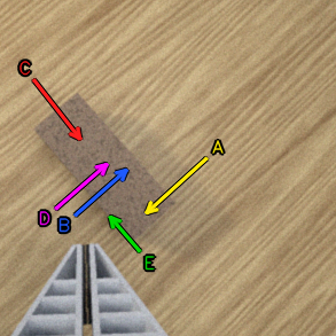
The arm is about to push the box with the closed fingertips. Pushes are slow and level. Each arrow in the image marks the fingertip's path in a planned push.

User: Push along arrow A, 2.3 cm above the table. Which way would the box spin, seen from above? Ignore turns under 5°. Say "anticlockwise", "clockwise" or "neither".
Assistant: clockwise
